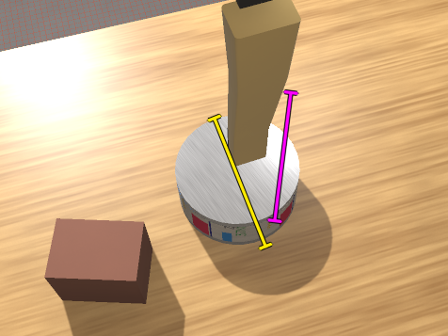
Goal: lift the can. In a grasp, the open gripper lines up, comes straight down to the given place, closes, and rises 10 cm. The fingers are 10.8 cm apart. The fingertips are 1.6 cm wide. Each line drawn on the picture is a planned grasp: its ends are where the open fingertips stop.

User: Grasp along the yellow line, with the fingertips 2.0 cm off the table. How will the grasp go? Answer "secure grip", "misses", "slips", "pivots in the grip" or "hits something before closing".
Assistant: secure grip
